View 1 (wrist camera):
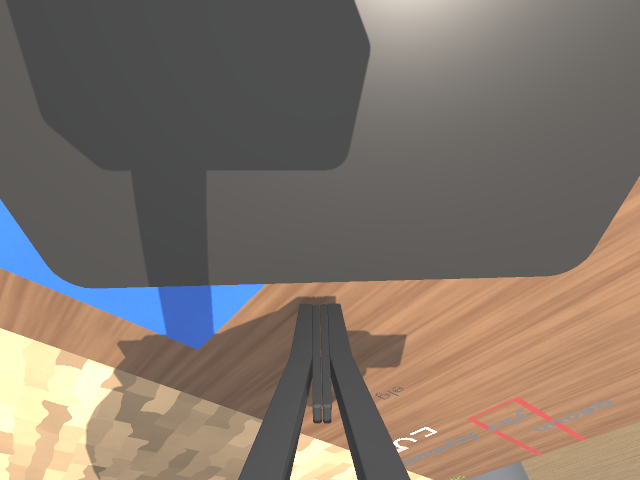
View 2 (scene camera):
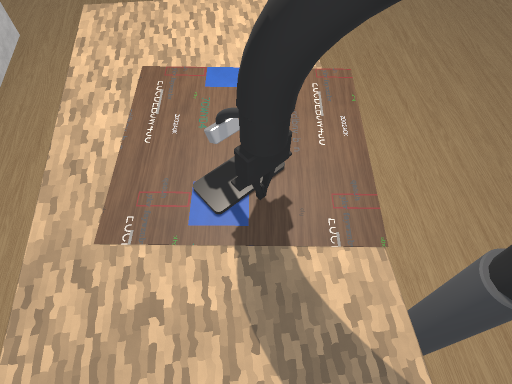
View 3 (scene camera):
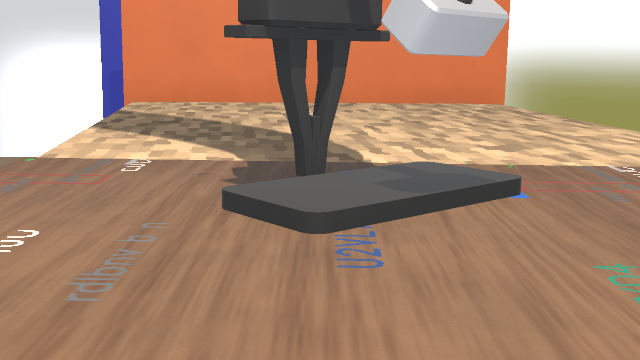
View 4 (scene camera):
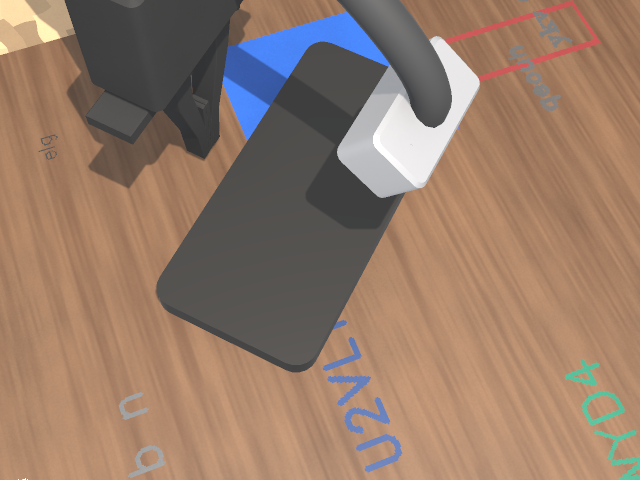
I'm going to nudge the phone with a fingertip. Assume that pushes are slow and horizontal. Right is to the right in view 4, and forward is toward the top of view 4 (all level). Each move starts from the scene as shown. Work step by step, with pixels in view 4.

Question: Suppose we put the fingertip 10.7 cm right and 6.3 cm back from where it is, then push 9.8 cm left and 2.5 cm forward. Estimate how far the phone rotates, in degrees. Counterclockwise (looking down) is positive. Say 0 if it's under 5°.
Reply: Center of mass: (310, 193)
Path: (455, 276) to (220, 220)
Looking along the push, its line passes 2.3 cm left of the center of mass.
Pushing on the left turns it clockwise.
Answer: -41

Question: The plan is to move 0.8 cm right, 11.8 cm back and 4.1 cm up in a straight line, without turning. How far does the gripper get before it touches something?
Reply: Path of the gripper's tip: (203, 143) to (194, 369)
Height above the table: 0.5 cm to 4.6 cm
Nothing is in the way.
Answer: All the way

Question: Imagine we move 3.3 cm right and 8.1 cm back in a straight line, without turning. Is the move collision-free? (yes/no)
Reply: Path of the gripper's tip: (203, 143) to (273, 315)
Height above the table: 0.5 cm to 0.5 cm
After 1.8 cm, a finger hits the phone at (233, 162).
Answer: no
